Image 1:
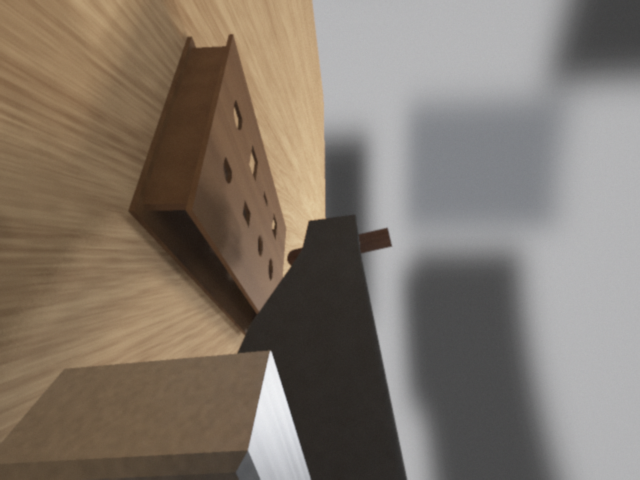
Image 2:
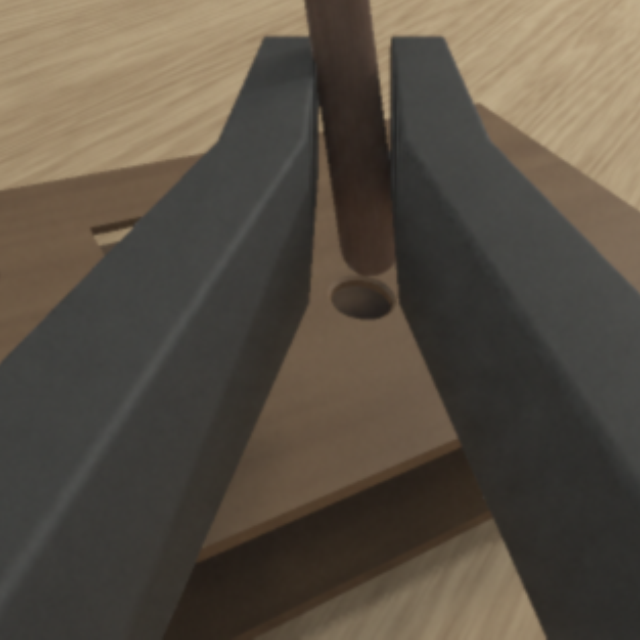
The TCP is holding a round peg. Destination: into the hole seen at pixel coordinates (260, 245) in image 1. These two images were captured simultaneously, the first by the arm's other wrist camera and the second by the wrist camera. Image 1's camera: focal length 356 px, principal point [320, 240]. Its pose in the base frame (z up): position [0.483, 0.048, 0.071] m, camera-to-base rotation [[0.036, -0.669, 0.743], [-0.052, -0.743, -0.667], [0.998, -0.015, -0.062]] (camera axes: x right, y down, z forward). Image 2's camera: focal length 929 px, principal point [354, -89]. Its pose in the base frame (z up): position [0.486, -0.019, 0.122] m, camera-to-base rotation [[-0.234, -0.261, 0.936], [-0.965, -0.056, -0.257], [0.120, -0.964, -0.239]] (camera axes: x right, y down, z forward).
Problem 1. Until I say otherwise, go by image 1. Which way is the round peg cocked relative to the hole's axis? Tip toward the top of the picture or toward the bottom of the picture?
Down
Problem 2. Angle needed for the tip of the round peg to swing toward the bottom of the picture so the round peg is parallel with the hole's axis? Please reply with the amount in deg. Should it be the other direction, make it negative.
-12
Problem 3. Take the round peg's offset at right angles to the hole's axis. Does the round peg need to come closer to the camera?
No.
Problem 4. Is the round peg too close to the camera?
Yes.
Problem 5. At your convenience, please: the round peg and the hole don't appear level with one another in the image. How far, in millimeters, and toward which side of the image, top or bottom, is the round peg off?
Toward the bottom, 6.6 mm
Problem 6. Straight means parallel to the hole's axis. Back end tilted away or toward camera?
toward
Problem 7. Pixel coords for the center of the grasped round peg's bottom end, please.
[287, 260]
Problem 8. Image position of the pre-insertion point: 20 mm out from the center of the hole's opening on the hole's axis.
[304, 244]
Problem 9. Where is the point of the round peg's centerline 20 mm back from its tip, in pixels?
[334, 249]
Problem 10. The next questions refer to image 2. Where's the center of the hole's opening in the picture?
[361, 296]
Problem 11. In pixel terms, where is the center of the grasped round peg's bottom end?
[373, 269]
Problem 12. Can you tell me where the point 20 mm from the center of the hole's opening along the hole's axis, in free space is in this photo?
[378, 175]
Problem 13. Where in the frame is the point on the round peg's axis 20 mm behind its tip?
[354, 130]
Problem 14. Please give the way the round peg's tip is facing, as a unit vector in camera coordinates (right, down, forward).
[0.12, 0.96, 0.24]
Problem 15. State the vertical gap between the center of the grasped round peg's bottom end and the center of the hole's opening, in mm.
14.1
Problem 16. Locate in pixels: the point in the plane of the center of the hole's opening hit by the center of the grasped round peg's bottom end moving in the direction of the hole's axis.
[360, 361]
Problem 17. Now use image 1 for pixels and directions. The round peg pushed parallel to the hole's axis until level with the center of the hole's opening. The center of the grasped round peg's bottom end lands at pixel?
[254, 260]
